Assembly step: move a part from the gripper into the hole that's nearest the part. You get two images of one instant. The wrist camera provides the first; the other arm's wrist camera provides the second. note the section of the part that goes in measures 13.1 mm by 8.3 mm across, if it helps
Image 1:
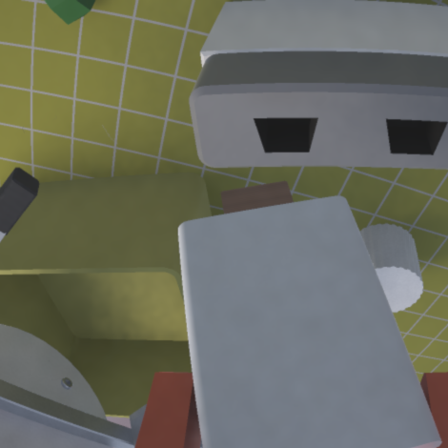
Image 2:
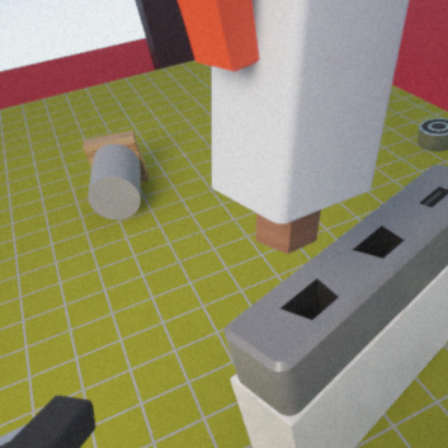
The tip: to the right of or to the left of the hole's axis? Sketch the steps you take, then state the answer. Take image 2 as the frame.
Tip at (289, 240), hole at (312, 300)
Gap along the axis ≈ 23.6 mm
Pushed straight in, it lands at (299, 313)
Its miss has a component of 14.1 px left
Scale that way ≈ 3.8 px/mm
Offset = 14.1 / 3.8 = 3.7 mm
Final answer: left
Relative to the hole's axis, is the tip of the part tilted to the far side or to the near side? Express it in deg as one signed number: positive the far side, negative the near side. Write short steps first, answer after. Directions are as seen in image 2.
If it were straight, the part would be seen about 53° from end-on
It's seen about 60° from end-on
Its back end leans 60 - 53 = 7° to the far side, so its tip points to the near side
Final answer: -7
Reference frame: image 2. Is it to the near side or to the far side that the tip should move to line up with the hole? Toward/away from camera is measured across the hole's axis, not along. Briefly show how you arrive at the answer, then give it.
Image 2: tip at (289, 240), hole at (312, 300)
Image 1: tip at (255, 200), hole at (286, 135)
Let g be the gap along the axis, d the offset away from image 2's camera, and s the offset to the right in image 2
s ≈ -3.7 mm
In image 2 it looks 14.1 mm out along the axis: 0.72 g + 0.7 d + 0.01 s = 14.1
In image 1 it looks 13.4 mm out along the axis: 0.53 g - 0.67 d + 0.51 s = 13.4
Solving: g = 23.6 mm, d = -4.1 mm
Final answer: far side
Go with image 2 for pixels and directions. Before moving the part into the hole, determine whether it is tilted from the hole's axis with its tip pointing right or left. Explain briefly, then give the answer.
Tip at (289, 240)
30 mm back along its center line: (303, 104)
If it were straight, that would be at (270, 111)
The difference has a component of 33.9 px right
At about 5.31 px/mm, that's 33.9 / 5.31 = 6.4 mm
Its back end leans asin(6.4 / 30) = 12° that way, so its tip points left
Final answer: left
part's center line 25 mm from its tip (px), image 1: (279, 300)
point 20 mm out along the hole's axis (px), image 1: (282, 187)
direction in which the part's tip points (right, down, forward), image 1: [-0.23, -0.78, 0.59]
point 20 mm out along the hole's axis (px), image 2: (305, 240)
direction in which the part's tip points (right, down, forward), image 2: [-0.11, 0.81, 0.57]
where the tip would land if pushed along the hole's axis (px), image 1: (263, 137)
